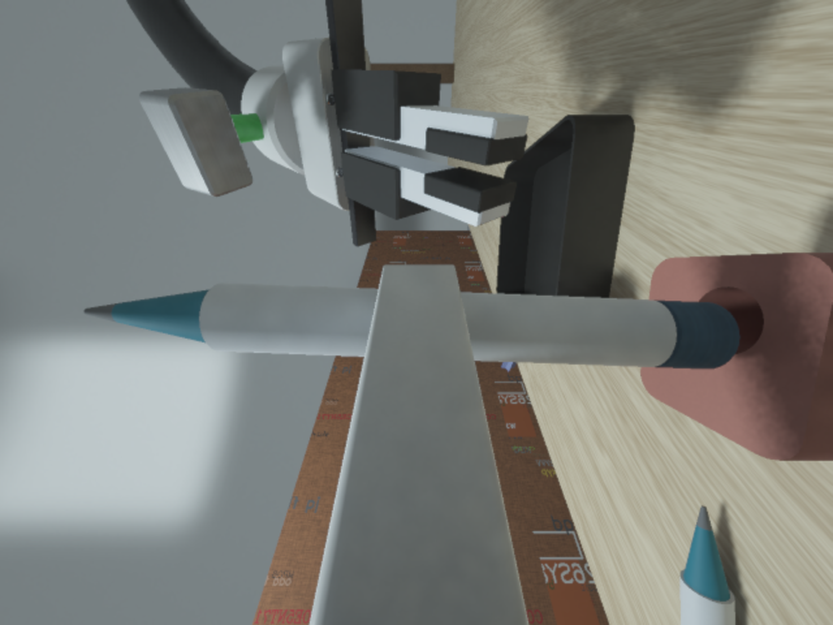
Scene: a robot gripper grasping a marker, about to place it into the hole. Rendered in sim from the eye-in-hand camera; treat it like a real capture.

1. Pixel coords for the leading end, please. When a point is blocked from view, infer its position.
(707, 335)
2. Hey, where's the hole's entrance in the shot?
(724, 320)
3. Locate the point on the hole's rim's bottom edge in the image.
(726, 354)
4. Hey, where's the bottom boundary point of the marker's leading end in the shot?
(707, 364)
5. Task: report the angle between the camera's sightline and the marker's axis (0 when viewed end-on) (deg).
45
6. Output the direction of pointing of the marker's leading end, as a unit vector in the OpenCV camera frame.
[1.00, 0.04, 0.01]
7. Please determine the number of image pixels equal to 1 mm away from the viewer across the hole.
4.4
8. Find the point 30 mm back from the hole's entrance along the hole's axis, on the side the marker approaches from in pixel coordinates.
(597, 320)
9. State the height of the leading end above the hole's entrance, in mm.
6
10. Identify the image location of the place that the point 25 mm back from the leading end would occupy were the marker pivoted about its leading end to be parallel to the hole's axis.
(598, 335)
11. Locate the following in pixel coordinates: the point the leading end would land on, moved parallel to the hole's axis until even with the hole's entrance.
(733, 335)
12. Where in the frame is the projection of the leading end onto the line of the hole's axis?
(698, 320)
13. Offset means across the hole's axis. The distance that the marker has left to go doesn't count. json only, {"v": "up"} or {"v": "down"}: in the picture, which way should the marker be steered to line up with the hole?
{"v": "up"}
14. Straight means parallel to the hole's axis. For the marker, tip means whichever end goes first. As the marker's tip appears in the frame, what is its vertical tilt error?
Tip tilted down
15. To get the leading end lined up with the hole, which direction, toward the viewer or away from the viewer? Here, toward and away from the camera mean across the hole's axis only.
away
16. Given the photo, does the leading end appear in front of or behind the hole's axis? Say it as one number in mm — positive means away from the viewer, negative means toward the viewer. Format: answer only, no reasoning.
-2
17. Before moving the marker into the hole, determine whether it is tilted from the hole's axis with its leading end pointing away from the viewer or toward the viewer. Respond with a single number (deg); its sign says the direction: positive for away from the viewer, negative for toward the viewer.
1
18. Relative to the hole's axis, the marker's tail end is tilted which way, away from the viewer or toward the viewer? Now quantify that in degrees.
1° toward
